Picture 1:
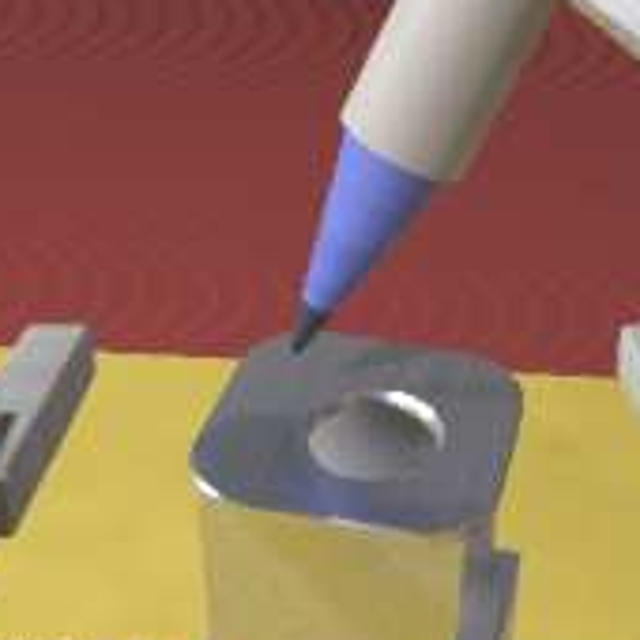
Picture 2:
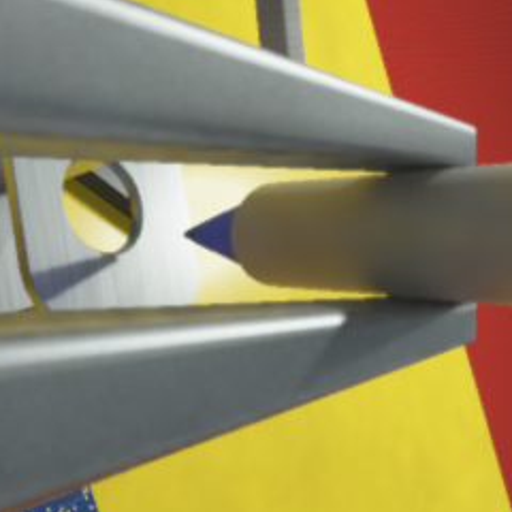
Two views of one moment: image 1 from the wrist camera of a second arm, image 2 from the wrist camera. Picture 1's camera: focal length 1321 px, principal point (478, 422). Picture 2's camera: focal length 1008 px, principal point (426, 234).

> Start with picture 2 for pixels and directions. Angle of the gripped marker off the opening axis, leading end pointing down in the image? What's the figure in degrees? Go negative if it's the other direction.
-7
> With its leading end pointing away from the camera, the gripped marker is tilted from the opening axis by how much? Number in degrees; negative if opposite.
26
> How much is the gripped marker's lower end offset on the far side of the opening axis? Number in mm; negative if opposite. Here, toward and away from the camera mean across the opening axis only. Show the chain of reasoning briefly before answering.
Picture 2: leading end at (186, 234), opening at (104, 203)
Picture 1: leading end at (295, 350), opening at (372, 433)
Let g be the gap along the axis, d the offset away from picture 2's camera, and s the offset downward in picture 2
s ≈ 10.7 mm
In picture 2 it looks 12.5 mm out along the axis: 0.73 g + 0.69 d - 0.02 s = 12.5
In picture 1 it looks -11.5 mm across the axis (right is positive): -1.0 d = -11.5
Solving: g = 6.5 mm, d = 11.5 mm
Answer: 11.5
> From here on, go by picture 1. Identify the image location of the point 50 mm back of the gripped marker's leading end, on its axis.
(453, 45)
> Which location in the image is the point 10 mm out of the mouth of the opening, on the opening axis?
(373, 377)
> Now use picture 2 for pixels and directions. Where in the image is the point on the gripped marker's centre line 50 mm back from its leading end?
(326, 234)
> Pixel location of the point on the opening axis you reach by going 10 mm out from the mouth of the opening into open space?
(143, 190)
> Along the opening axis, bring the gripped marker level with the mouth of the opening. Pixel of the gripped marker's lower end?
(161, 242)
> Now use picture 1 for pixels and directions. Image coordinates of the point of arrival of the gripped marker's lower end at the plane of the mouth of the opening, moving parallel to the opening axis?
(296, 387)
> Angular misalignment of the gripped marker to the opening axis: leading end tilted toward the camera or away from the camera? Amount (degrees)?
toward, 6°
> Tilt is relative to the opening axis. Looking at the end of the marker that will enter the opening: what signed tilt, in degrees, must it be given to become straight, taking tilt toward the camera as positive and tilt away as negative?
-6°
